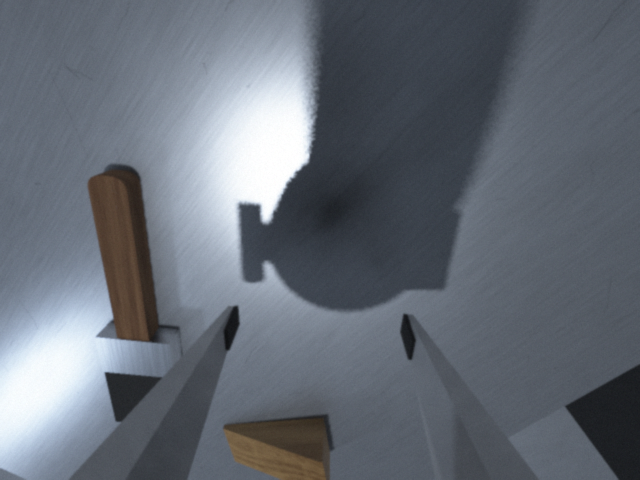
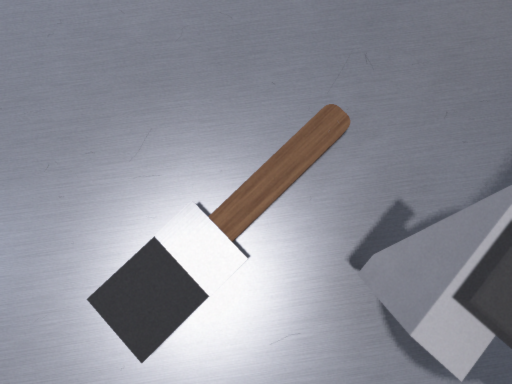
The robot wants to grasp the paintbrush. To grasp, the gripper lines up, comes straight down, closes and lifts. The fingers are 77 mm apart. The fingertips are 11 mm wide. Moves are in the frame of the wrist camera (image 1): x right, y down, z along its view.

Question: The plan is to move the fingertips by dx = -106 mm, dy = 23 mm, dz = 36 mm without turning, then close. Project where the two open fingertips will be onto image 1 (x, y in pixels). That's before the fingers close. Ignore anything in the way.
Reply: [73, 340] and [204, 347]

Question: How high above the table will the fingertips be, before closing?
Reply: 8 mm

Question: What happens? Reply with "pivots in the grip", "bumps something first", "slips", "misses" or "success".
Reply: success

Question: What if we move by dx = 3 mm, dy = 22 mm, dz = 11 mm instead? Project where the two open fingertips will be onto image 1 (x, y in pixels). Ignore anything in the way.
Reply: [250, 353] and [401, 360]

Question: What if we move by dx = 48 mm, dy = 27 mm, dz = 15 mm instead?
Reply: [337, 359] and [485, 366]

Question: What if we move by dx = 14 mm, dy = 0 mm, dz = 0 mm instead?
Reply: [269, 314] and [431, 322]
